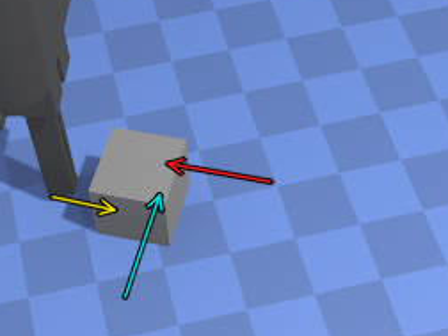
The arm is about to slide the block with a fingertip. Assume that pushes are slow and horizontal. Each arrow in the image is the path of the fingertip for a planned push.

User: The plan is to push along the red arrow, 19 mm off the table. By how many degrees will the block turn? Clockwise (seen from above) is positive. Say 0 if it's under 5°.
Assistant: -21
